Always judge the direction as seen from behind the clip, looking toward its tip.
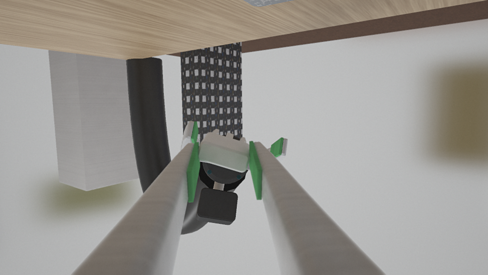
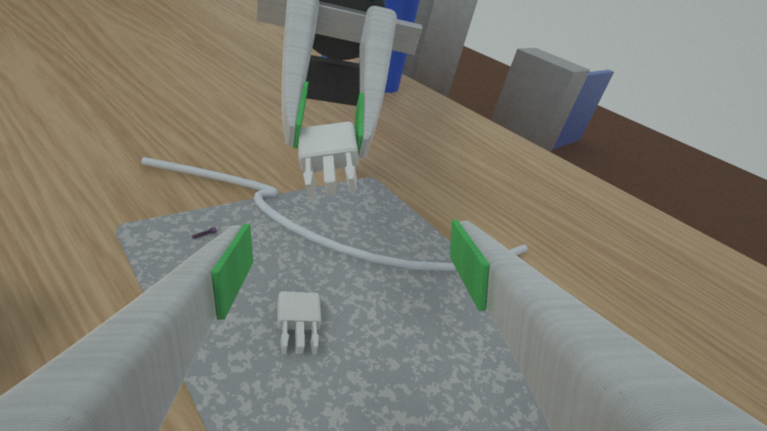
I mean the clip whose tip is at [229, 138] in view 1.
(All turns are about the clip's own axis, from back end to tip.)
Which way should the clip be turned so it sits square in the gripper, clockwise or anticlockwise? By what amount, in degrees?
anticlockwise, 17.4°

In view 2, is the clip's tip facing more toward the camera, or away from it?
toward
